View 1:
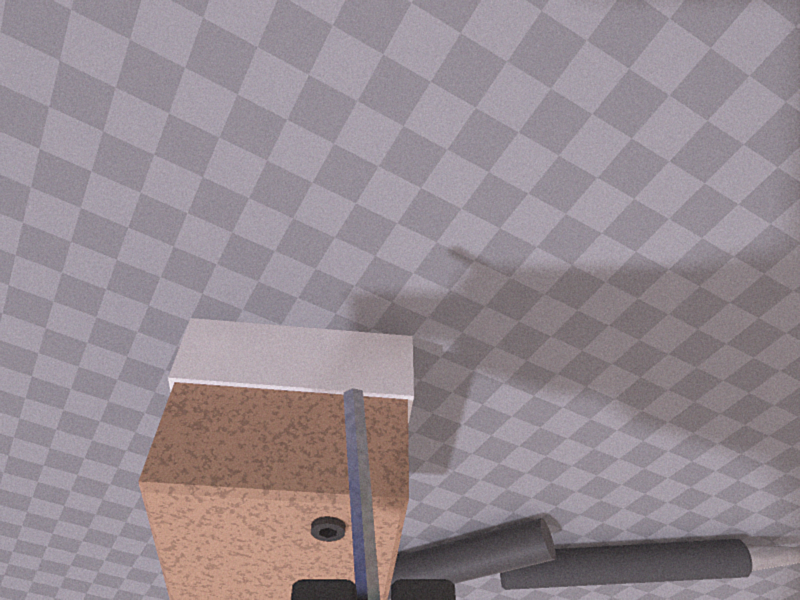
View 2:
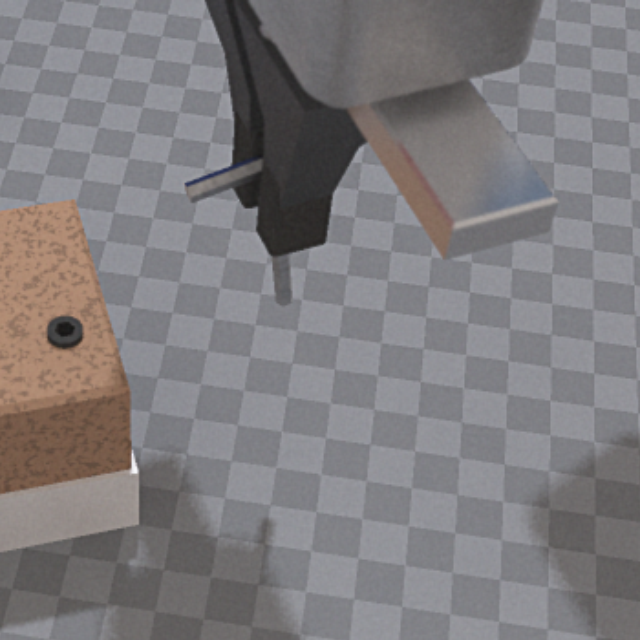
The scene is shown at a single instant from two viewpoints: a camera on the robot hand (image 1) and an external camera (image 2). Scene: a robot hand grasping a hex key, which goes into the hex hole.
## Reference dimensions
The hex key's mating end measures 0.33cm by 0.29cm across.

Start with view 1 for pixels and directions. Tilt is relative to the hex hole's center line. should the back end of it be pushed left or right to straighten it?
left
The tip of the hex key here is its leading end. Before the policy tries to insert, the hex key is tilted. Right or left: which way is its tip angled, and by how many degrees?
Left, 7 degrees
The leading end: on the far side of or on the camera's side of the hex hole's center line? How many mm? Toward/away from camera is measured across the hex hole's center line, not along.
camera's side, 40.5 mm
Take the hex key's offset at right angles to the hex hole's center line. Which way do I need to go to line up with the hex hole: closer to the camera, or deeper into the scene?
Deeper into the scene.
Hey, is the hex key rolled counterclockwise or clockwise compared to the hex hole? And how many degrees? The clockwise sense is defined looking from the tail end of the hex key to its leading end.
counterclockwise, 6 degrees
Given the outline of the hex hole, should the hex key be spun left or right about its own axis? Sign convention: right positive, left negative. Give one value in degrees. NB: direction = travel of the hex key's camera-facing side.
6
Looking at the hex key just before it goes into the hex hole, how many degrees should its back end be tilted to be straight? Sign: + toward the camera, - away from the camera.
+10°
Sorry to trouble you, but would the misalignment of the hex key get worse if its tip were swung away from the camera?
No
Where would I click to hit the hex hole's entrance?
x=327, y=532
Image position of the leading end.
x=353, y=393
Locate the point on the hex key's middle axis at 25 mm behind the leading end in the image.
x=366, y=568
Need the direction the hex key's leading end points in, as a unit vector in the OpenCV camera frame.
[-0.11, -0.77, 0.63]
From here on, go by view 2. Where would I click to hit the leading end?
x=284, y=299
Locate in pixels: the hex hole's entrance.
x=64, y=329
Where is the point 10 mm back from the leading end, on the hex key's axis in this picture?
x=281, y=269
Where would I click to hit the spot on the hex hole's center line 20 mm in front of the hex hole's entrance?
x=59, y=252
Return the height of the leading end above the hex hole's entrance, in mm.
0.4 mm
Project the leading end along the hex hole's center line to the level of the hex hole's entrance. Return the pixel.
x=283, y=300
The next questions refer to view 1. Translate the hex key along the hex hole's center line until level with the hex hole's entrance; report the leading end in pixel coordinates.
x=353, y=391
